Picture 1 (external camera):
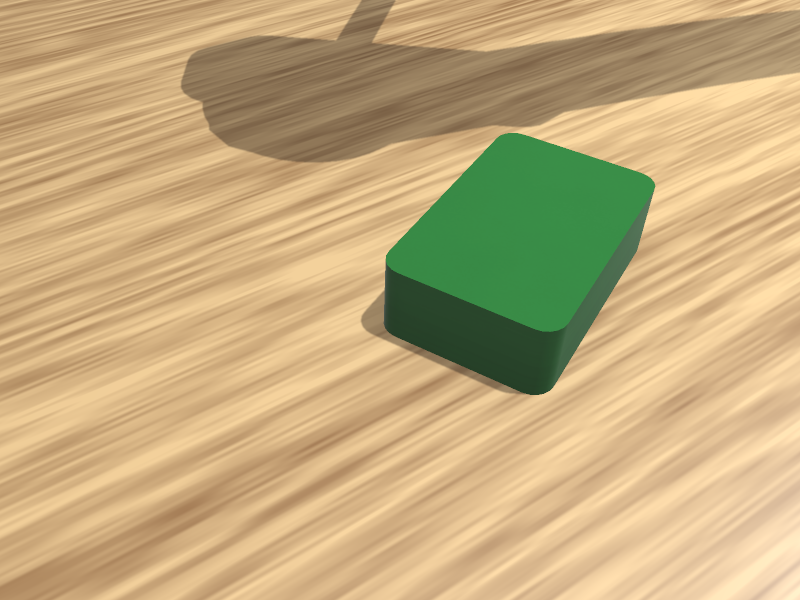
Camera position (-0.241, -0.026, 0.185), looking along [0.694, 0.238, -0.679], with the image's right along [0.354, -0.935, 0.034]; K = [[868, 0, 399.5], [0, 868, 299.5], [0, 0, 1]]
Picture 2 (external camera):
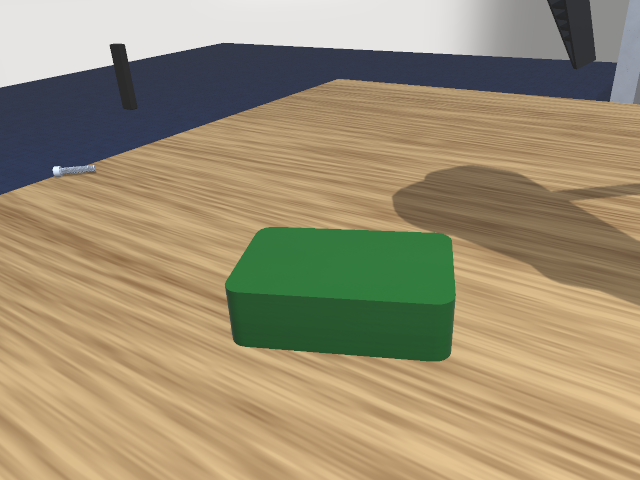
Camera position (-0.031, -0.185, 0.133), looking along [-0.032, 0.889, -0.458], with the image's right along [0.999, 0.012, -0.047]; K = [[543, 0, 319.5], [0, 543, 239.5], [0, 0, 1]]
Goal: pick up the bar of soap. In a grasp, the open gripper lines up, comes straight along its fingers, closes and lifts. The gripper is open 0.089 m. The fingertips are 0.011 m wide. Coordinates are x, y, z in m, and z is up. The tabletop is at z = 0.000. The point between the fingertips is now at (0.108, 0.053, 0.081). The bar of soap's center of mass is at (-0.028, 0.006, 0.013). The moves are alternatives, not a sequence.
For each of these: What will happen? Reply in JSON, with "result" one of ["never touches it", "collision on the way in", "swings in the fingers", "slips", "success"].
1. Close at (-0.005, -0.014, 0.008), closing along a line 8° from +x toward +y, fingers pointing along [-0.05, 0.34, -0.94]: {"result": "collision on the way in"}
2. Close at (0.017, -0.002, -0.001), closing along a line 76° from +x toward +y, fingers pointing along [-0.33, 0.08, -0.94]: {"result": "collision on the way in"}
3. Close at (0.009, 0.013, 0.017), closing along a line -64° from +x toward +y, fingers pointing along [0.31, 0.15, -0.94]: {"result": "slips"}
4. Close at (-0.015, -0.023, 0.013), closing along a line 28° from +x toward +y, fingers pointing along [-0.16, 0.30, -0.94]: {"result": "slips"}
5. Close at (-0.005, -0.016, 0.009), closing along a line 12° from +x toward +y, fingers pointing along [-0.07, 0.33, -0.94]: {"result": "slips"}
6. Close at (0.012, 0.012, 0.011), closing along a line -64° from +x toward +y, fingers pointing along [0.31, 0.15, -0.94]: {"result": "slips"}
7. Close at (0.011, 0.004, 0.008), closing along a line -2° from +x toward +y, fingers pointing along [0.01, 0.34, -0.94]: {"result": "collision on the way in"}
